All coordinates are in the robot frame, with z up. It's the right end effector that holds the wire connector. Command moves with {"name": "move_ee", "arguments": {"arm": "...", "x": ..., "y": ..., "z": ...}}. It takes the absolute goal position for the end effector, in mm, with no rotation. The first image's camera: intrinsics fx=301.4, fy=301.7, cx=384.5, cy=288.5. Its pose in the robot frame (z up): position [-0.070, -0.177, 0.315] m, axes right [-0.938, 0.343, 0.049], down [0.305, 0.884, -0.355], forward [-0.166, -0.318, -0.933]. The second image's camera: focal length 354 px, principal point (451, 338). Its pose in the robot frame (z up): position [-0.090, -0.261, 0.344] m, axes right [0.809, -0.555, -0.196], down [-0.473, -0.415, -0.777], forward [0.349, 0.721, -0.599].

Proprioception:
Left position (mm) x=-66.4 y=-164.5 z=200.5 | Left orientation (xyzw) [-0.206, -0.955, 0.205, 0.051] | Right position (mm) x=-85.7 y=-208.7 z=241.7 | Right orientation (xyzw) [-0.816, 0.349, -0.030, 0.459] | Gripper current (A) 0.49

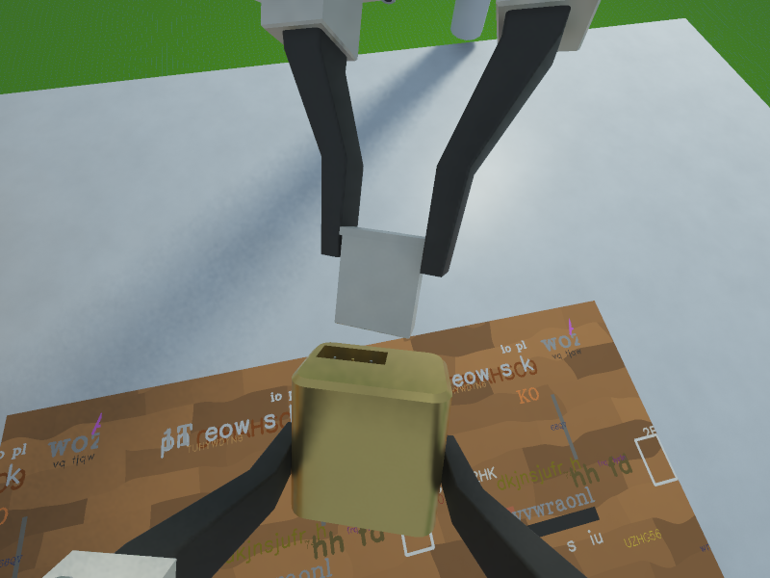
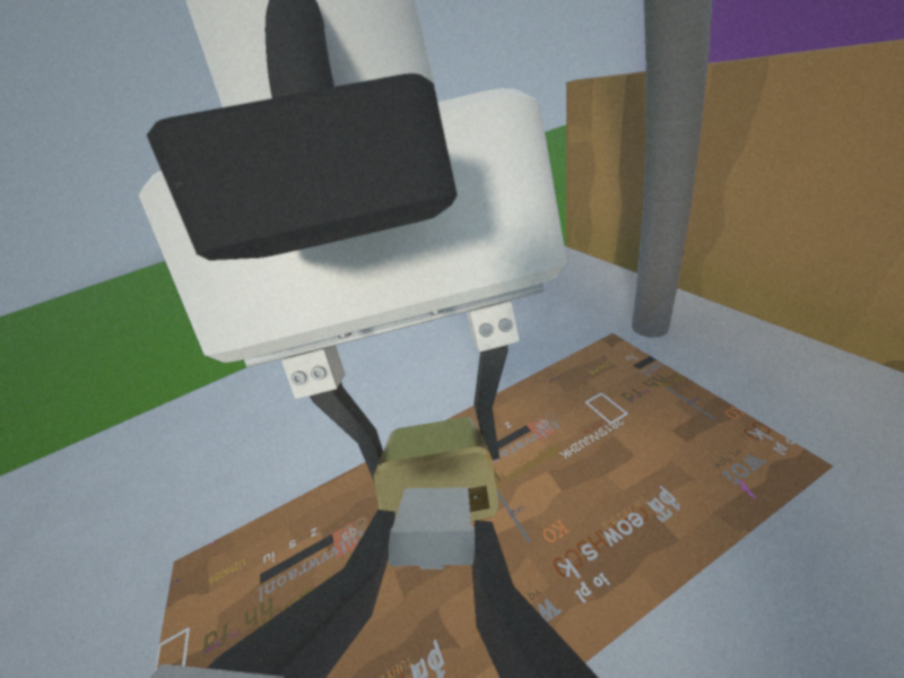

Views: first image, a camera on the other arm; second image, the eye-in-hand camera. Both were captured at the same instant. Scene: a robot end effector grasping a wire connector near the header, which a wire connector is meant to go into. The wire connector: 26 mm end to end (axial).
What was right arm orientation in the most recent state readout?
[-0.816, 0.349, -0.030, 0.459]
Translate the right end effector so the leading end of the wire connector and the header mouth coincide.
{"name": "move_ee", "arguments": {"arm": "right", "x": -77.5, "y": -205.8, "z": 225.7}}
